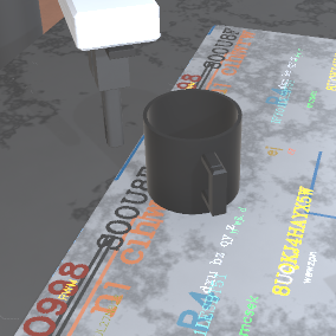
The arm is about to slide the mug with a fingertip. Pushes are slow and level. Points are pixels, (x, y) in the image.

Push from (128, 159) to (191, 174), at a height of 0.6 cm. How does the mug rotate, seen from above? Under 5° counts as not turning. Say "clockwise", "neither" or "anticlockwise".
clockwise
